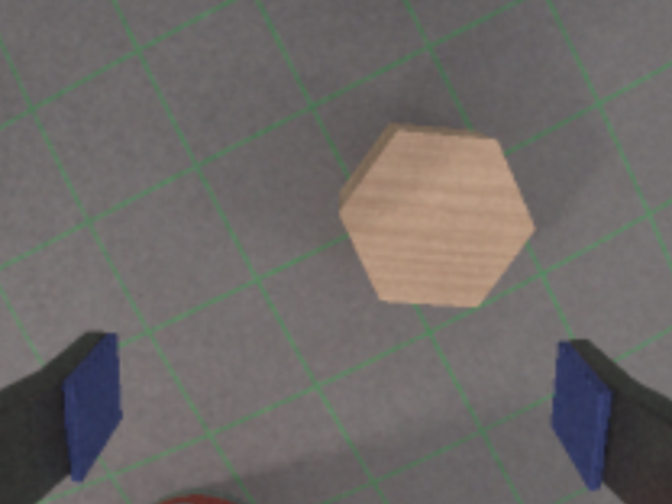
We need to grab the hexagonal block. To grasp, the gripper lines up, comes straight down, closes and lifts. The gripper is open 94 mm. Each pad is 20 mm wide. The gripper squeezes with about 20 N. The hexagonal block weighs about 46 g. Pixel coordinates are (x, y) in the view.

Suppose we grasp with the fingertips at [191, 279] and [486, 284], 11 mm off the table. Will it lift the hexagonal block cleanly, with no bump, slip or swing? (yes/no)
no
